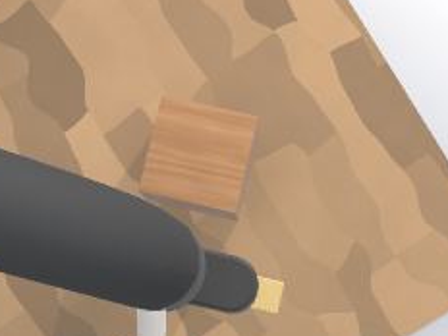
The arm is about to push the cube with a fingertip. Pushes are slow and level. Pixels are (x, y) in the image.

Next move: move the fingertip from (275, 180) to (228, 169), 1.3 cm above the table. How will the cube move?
It slides along with almost no turn.
